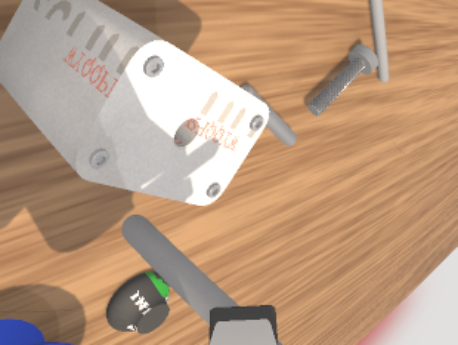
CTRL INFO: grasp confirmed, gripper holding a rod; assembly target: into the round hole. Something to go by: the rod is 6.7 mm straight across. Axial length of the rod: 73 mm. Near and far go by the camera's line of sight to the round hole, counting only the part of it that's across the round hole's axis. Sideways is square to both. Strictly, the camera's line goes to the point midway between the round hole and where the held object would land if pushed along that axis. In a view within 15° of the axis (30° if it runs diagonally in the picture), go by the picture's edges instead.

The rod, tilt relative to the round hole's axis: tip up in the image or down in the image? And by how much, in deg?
1 degree down

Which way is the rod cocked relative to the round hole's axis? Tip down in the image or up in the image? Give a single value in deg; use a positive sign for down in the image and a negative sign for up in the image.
1
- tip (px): (128, 221)
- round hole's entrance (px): (188, 133)
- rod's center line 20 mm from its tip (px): (182, 275)
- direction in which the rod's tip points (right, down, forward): [-0.69, -0.50, 0.53]
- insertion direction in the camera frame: [-0.69, -0.53, 0.49]
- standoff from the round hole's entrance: 3 mm
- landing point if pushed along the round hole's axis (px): (122, 214)
